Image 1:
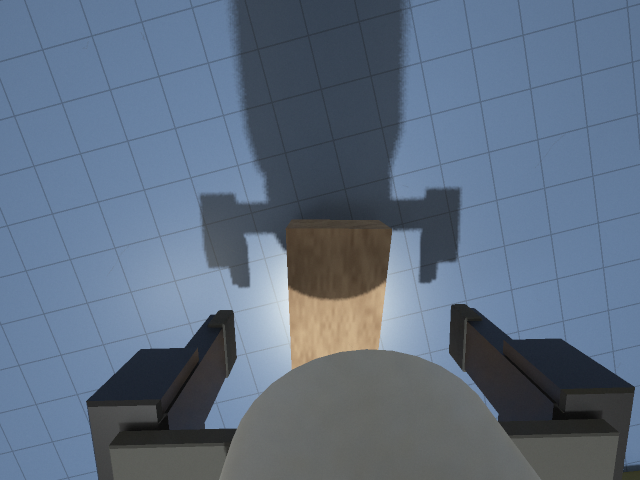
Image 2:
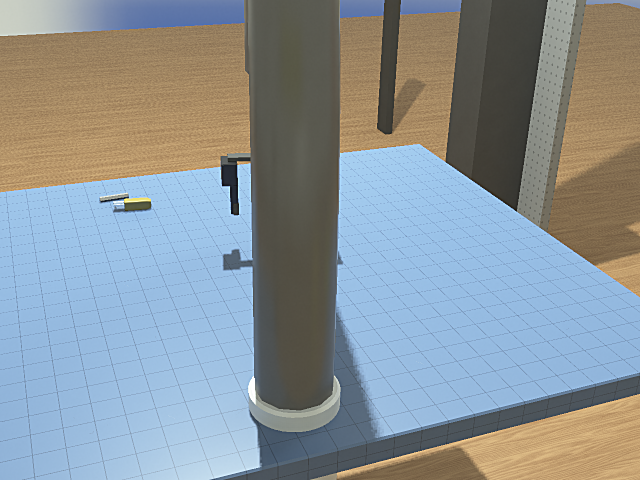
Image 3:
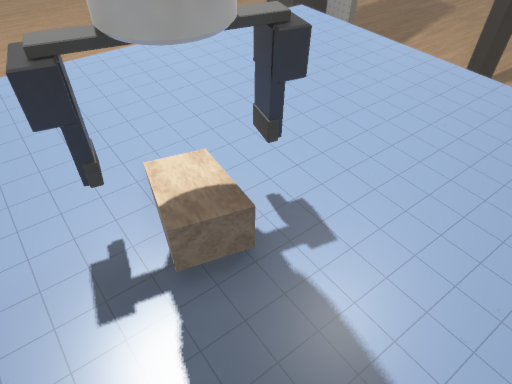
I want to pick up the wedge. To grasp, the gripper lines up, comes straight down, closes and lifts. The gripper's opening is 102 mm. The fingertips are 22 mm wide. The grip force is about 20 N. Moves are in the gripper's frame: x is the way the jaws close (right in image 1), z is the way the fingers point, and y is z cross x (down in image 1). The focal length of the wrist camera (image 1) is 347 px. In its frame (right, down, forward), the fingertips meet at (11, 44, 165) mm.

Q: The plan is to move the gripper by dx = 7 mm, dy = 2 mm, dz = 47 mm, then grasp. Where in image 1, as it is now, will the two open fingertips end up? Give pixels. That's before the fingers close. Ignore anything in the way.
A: (265, 303) and (431, 299)

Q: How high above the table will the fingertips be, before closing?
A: 5 mm

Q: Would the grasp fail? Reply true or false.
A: false

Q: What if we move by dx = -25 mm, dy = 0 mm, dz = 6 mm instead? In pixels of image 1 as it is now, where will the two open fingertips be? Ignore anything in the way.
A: (188, 330) and (394, 325)

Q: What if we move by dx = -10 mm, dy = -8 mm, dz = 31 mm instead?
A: (230, 296) and (411, 292)

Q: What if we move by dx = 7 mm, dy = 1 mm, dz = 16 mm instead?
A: (256, 322) and (450, 318)

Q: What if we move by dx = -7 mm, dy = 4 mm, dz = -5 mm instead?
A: (218, 347) and (438, 341)
